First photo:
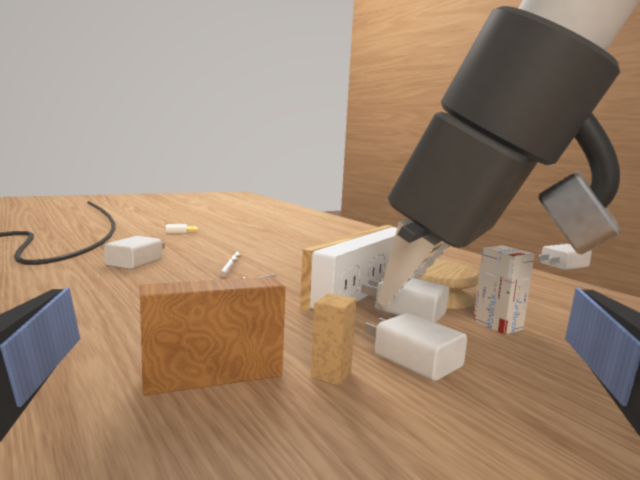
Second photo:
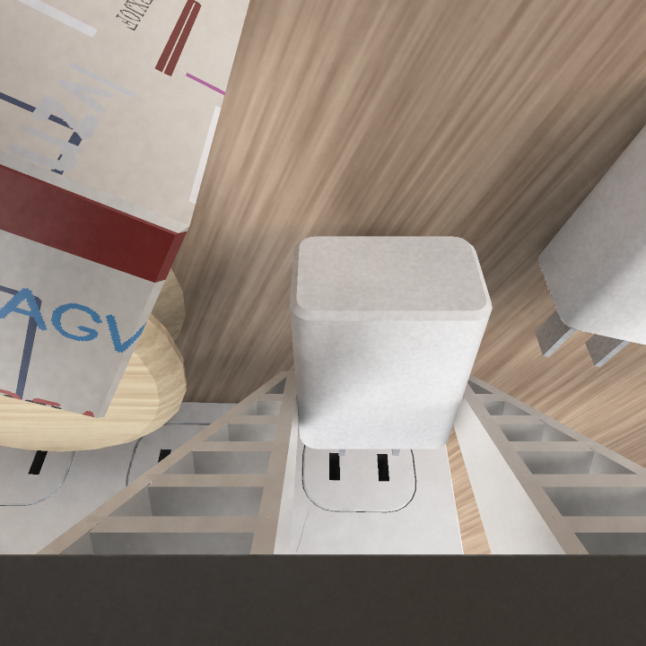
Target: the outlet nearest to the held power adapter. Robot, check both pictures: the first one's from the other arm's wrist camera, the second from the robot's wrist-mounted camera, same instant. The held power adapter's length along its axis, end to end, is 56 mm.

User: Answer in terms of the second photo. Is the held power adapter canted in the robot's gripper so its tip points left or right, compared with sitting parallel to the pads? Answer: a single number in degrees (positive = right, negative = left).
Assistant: 0

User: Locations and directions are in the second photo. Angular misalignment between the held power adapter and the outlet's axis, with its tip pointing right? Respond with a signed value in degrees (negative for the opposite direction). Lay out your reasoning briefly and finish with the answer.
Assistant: Tip at (367, 444)
50 mm back along its center line: (385, 296)
If it were straight, that would be at (399, 304)
The difference has a component of 15.6 px left
At about 5.95 px/mm, that's 15.6 / 5.95 = 2.6 mm
Its rear end leans asin(2.6 / 50) = 3° that way, so its tip points right
=> 3

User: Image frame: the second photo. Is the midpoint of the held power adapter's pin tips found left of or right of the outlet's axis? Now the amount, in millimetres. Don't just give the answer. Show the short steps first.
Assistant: Tip at (367, 444), outlet at (358, 466)
Gap along the axis ≈ 12.8 mm
Pushed straight in, it lands at (362, 468)
Its miss has a component of 4.0 px right
Scale that way ≈ 3.88 px/mm
Offset = 4.0 / 3.88 = 1.0 mm
=> Right, 1.0 mm

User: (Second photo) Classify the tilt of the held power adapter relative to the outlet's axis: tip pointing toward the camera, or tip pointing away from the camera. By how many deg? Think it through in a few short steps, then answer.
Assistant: If it were straight, the held power adapter would be seen about 28° from end-on
It's seen about 30° from end-on
Its rear end leans 30 - 28 = 2° away from the camera, so its tip points toward the camera
=> Toward, 2°
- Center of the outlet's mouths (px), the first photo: (350, 282)
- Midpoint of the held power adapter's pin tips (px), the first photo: (365, 285)
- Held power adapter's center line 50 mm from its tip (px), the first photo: (433, 303)
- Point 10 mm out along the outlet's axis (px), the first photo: (362, 285)
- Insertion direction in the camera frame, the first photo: [-0.85, -0.16, 0.51]
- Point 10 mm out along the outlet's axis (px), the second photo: (362, 449)
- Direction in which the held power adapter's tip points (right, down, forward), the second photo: [0.00, 0.68, 0.74]
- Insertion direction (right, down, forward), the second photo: [-0.04, 0.65, 0.76]
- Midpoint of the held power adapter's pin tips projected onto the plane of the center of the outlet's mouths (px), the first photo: (349, 282)

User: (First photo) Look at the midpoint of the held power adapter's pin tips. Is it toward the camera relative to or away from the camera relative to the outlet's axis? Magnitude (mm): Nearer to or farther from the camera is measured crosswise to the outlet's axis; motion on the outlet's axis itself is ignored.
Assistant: Toward, 1.0 mm

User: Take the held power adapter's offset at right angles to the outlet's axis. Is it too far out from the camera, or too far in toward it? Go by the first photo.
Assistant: Too far in toward the camera, 1.0 mm.
